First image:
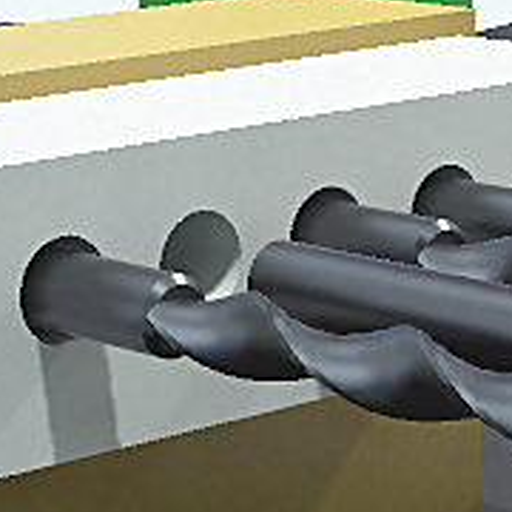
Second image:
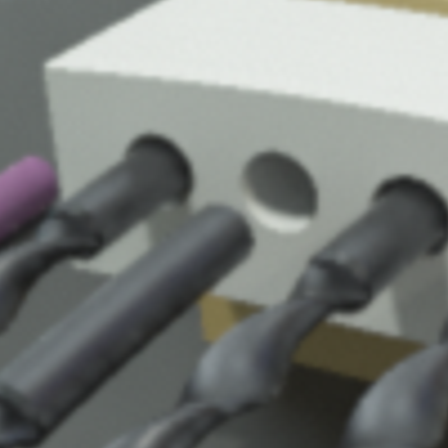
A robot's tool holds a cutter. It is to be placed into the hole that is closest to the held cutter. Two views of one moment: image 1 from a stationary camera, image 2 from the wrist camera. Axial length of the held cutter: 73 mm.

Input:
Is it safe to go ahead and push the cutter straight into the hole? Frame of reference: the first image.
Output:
Yes. It's lined up and straight, so push it straight in.
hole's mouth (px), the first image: (201, 263)
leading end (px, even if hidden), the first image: (272, 279)
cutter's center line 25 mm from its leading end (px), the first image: (489, 326)
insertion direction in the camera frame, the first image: [-0.66, -0.09, 0.74]
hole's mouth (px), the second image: (278, 191)
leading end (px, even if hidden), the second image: (228, 231)
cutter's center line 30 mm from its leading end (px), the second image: (27, 402)
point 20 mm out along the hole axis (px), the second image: (161, 285)
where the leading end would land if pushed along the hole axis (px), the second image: (278, 191)
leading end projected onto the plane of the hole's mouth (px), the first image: (201, 263)

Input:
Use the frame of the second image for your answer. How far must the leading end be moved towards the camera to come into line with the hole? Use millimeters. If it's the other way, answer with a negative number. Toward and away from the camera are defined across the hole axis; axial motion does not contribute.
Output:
0.0

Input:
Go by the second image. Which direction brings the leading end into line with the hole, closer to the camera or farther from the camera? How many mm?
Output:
0.0 mm
